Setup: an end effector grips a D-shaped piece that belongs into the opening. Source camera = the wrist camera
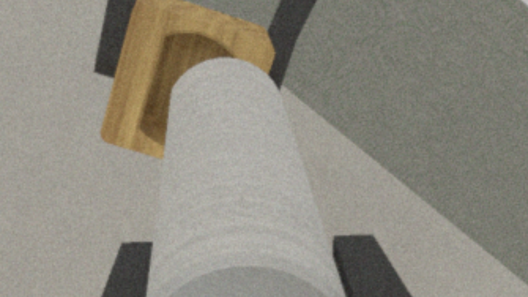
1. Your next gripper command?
Twist the D-shaped piece 45 degrees clockwise, as seen from its tail end. Shift the D-shaped piece 11.1 mm to the left and 3.5 mm toward the top of the picture. Then guide it straight in.
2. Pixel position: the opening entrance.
[185, 94]
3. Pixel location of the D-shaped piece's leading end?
[224, 116]
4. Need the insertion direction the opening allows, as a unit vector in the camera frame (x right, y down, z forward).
[0.00, -0.44, 0.90]
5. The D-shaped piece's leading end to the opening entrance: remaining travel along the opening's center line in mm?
Unclear when looking along the axis: probably 2 to 28 mm. A look from the side would settle it.
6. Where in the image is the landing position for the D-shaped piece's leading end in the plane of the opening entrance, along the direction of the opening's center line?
[223, 106]
